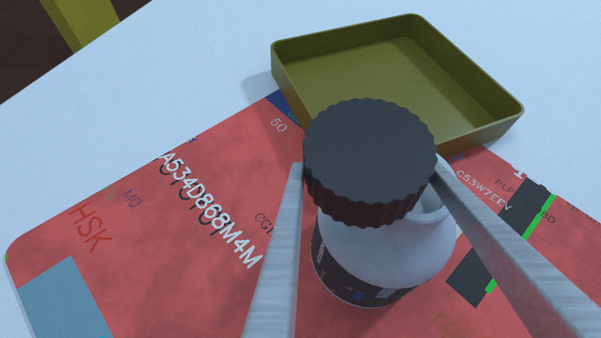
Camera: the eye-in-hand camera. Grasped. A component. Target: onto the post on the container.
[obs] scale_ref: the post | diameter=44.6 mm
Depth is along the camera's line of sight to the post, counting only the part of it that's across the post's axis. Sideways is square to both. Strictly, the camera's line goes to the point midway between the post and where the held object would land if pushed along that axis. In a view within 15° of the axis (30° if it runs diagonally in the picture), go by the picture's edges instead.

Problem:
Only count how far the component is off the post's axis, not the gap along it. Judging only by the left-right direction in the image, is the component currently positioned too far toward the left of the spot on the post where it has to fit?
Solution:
Yes

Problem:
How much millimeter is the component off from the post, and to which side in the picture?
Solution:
19.2 mm to the left

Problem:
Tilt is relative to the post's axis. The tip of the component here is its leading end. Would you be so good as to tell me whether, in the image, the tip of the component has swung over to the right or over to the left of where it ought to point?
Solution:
It has swung 5° over to the right.

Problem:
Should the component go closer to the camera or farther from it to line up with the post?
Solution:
Farther

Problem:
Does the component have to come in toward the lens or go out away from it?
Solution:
out

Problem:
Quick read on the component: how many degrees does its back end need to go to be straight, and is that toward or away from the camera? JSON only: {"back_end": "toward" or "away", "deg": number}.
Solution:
{"back_end": "away", "deg": 4}

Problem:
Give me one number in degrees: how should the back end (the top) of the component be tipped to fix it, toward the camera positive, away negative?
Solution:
-4°
